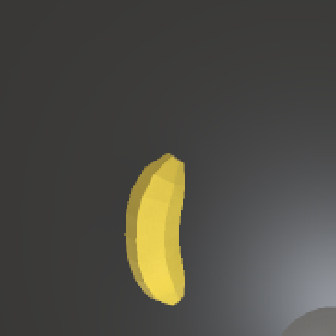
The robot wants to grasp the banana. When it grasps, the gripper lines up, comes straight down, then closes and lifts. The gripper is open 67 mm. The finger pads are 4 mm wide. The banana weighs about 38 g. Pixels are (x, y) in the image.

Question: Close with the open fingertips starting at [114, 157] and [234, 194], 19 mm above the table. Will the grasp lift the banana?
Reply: No
